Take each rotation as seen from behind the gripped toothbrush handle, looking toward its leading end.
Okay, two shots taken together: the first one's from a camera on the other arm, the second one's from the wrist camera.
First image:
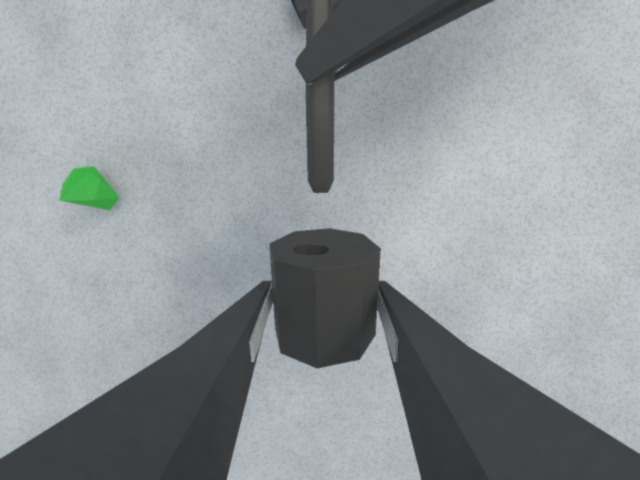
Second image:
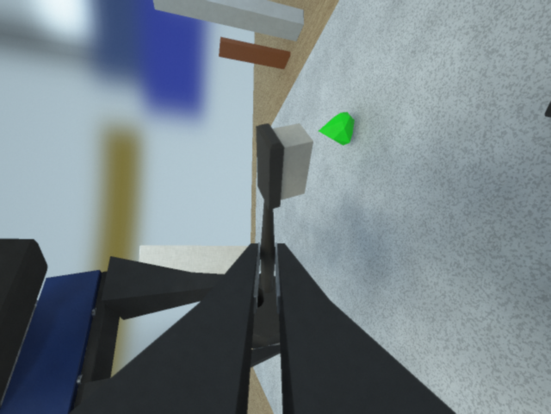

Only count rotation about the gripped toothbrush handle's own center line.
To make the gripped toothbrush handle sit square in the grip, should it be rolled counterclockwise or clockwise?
Clockwise

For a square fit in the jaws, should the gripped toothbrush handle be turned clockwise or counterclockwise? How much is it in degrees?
21 degrees clockwise
